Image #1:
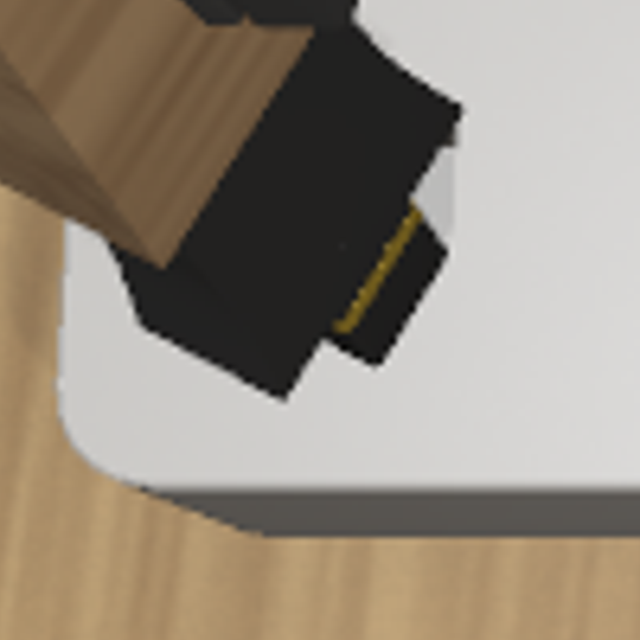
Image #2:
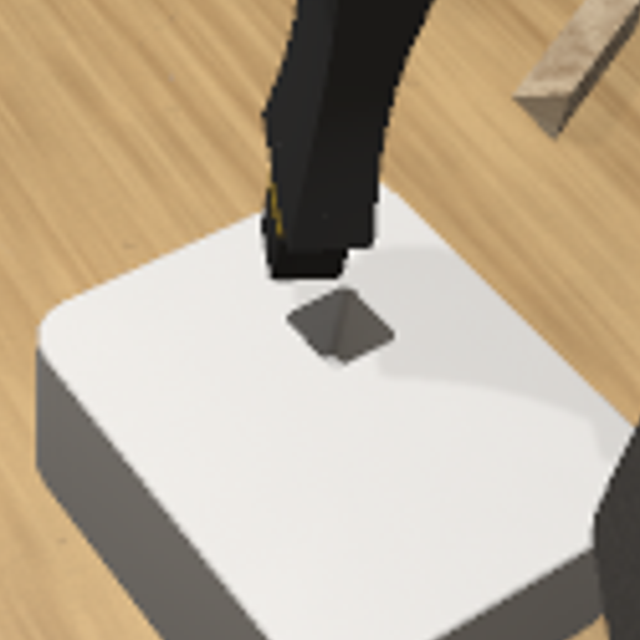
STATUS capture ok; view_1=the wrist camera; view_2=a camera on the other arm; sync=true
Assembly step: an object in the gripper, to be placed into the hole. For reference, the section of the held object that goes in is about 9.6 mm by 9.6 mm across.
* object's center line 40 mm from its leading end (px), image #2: x=347, y=32
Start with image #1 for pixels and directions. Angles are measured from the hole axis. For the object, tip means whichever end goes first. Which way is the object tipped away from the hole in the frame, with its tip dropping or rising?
dropping
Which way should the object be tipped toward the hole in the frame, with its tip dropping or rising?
rising
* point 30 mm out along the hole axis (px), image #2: x=378, y=162
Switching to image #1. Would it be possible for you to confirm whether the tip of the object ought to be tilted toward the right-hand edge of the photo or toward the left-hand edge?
It ought to be tilted toward the right-hand edge.
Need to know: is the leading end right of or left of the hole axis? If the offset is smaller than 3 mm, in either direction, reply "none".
none
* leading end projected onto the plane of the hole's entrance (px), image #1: x=381, y=297
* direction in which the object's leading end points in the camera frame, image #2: [-0.04, 0.54, 0.84]
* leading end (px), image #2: x=300, y=252
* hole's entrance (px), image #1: x=377, y=170
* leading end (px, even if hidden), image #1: x=356, y=279
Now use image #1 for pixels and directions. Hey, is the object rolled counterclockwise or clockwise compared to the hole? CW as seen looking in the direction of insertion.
clockwise
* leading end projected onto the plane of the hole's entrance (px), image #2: x=294, y=283
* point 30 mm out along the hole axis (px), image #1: x=242, y=52
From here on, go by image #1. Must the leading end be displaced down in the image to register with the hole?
no
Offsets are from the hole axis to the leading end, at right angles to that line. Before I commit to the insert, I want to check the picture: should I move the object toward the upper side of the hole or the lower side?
Move it toward the upper side in the picture.
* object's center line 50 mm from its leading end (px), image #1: x=141, y=18
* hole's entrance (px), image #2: x=340, y=326
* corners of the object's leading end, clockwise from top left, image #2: x=261, y=226, x=329, y=222, x=341, y=278, x=271, y=281
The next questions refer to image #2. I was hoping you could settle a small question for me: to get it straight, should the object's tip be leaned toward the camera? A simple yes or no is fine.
Yes
